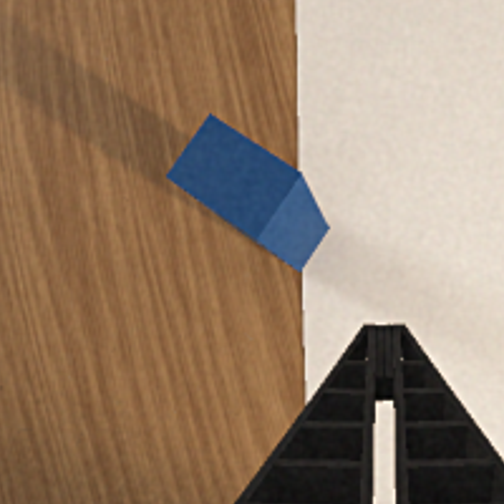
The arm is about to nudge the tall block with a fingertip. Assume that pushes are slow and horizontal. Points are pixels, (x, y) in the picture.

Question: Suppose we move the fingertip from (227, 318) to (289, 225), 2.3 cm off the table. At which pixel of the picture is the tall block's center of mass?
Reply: (262, 207)

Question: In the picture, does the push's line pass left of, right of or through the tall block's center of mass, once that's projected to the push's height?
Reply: Right of it

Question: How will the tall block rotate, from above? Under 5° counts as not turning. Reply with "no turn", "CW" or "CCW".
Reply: CCW
